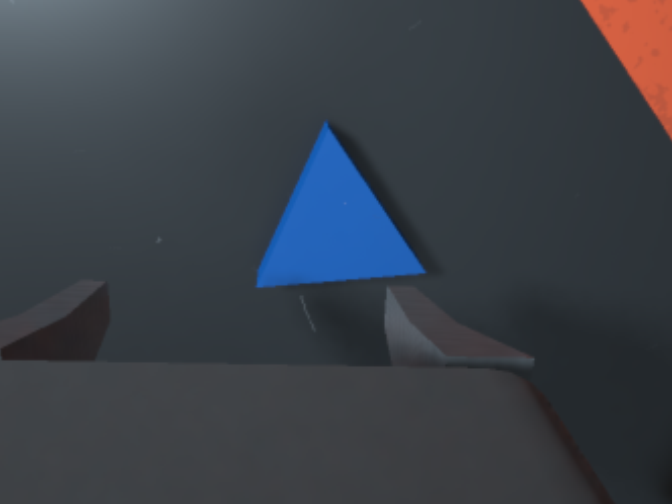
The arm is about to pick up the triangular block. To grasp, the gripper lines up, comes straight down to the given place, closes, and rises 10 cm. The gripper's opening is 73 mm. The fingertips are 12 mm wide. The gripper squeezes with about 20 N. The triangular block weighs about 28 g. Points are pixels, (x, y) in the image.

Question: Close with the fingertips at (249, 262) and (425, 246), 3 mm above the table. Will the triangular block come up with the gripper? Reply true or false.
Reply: true
